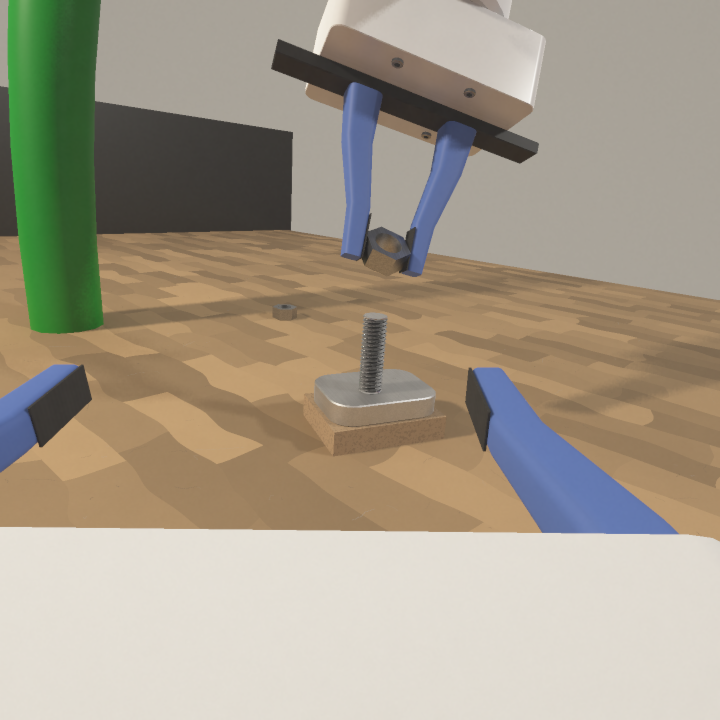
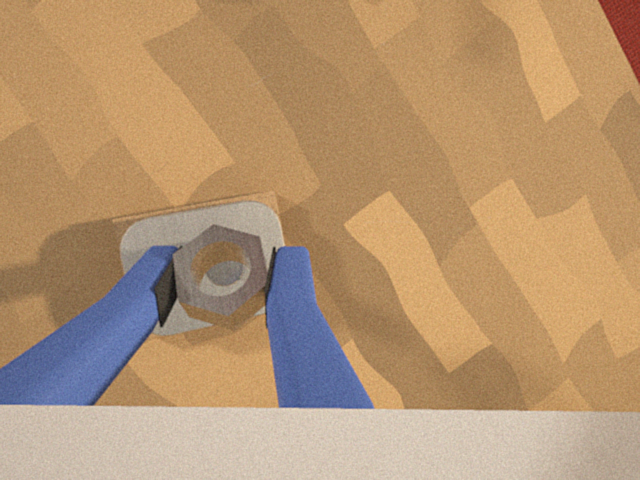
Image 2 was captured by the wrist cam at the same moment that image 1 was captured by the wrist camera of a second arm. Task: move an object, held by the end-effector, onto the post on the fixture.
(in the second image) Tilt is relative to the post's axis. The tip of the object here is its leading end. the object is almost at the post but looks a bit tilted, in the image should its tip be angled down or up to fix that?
its tip should be angled up.

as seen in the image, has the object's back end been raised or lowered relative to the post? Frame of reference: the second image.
it's been raised.

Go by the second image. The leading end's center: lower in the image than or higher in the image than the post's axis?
Lower

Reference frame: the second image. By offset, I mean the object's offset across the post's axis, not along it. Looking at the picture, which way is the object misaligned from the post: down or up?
Down

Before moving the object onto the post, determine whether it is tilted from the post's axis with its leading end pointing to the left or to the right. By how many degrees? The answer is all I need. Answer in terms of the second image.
11.0° right

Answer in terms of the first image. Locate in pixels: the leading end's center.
[379, 259]

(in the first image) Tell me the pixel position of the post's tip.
[375, 315]

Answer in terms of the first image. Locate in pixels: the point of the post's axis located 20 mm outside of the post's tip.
[378, 273]

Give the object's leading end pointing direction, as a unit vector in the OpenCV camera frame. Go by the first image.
[-0.36, 0.60, 0.71]

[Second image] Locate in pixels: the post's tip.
[224, 266]

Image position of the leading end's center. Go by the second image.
[228, 286]

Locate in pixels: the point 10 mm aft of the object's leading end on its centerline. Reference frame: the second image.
[220, 268]

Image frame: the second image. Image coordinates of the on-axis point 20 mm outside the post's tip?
[228, 276]

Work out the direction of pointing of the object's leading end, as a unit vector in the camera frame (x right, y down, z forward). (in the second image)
[0.01, 0.47, 0.88]

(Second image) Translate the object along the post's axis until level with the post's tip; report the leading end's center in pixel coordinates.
[223, 270]

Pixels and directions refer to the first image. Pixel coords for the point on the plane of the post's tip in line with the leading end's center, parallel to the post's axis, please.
[375, 314]
